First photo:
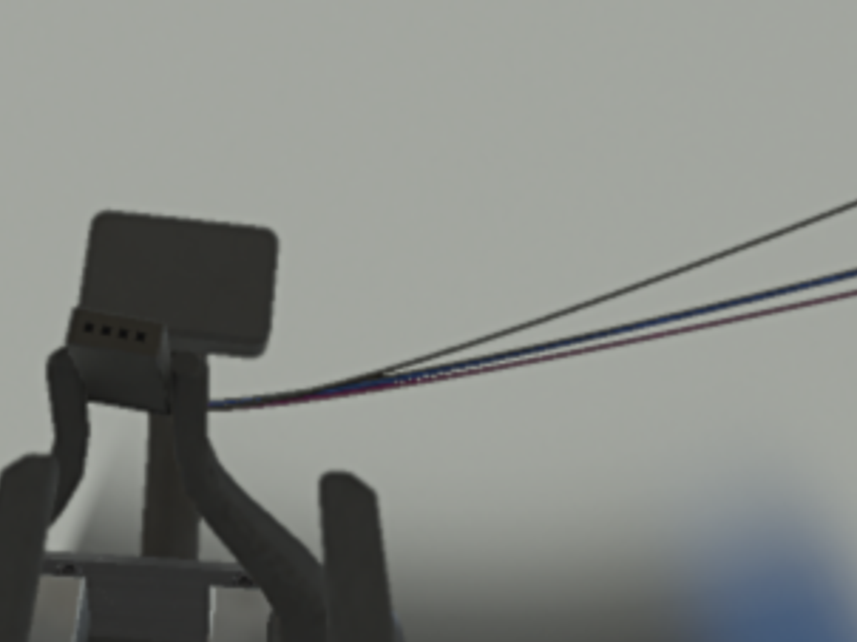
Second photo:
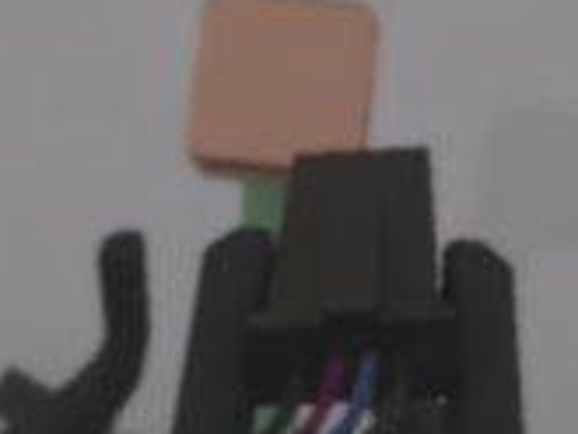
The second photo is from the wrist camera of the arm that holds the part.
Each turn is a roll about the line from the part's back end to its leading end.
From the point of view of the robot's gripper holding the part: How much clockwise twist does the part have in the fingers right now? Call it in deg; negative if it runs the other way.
-7
